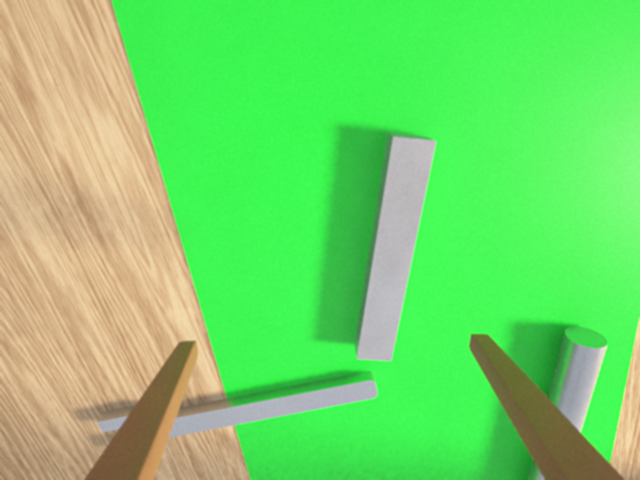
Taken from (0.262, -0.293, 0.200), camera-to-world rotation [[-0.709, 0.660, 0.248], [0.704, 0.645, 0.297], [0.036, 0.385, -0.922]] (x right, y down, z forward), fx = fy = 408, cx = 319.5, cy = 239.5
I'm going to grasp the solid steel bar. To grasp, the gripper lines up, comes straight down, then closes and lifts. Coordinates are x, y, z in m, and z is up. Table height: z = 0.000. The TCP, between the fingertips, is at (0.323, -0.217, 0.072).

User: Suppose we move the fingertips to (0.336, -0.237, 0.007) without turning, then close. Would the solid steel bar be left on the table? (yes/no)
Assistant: yes

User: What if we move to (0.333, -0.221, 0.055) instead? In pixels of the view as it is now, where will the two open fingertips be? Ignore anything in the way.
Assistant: (184, 330) and (430, 324)

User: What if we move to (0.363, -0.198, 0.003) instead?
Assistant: (207, 332) and (388, 327)

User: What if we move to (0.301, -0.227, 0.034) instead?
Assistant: (230, 251) and (462, 246)
